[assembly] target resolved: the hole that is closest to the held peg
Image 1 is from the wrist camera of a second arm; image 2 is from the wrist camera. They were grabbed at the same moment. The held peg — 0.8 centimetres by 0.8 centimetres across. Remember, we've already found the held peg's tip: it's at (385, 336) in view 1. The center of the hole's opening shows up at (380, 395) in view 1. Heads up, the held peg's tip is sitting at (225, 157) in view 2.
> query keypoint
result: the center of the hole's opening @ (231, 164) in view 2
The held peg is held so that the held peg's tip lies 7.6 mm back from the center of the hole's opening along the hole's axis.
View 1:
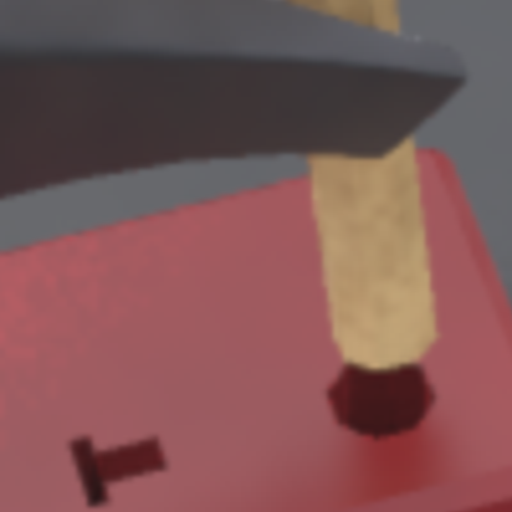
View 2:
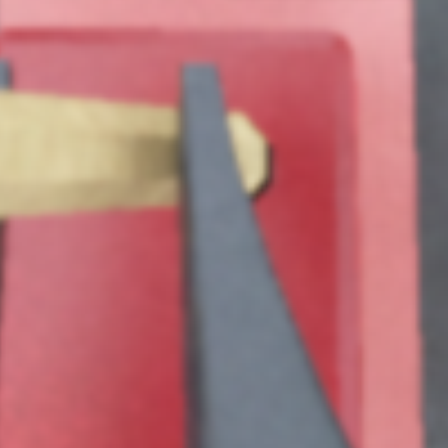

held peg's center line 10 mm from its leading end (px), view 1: (372, 240)

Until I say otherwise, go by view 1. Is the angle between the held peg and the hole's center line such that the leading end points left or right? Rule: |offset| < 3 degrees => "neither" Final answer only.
neither

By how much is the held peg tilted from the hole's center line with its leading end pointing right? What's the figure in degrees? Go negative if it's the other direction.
2
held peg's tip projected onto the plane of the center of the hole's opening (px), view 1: (390, 392)
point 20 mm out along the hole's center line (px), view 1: (365, 242)
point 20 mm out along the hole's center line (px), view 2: (211, 169)
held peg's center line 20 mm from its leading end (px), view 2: (151, 155)

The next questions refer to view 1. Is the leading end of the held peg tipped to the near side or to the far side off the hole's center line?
near side

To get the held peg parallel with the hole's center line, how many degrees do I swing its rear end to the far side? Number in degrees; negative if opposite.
-13

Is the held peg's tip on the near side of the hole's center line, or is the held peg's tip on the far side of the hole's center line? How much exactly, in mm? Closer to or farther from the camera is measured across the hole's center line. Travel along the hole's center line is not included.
0.2 mm to the far side
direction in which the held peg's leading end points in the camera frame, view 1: [0.04, 0.67, 0.74]
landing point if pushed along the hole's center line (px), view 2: (232, 155)
